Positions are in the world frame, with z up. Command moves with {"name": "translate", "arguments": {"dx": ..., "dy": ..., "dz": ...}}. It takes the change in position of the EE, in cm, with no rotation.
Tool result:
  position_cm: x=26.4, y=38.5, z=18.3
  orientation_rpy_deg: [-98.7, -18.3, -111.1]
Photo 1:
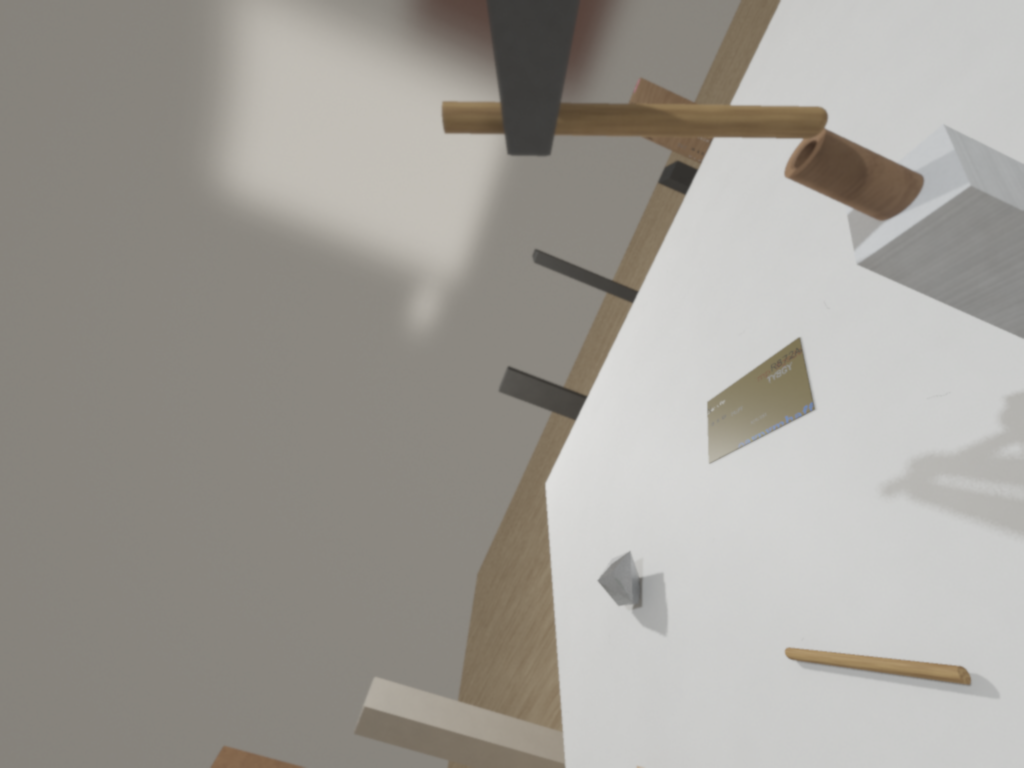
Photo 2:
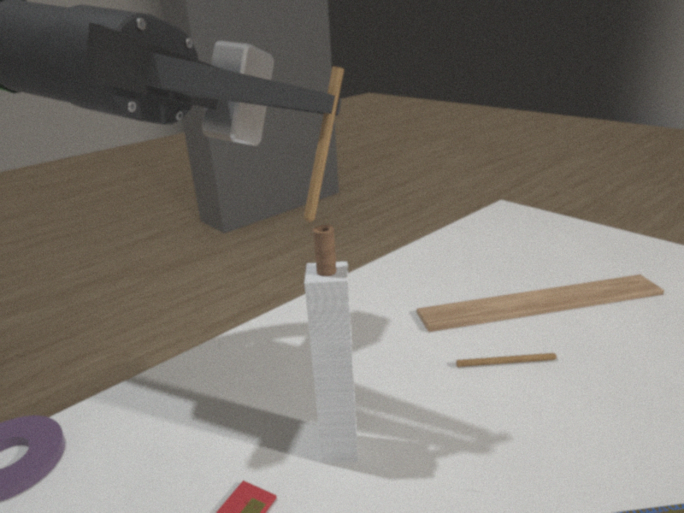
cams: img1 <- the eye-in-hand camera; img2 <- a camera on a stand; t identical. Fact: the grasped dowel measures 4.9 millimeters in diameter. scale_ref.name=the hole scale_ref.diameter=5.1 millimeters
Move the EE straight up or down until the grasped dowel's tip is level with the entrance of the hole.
{"name": "translate", "arguments": {"dx": 0.0, "dy": 0.0, "dz": -0.3}}
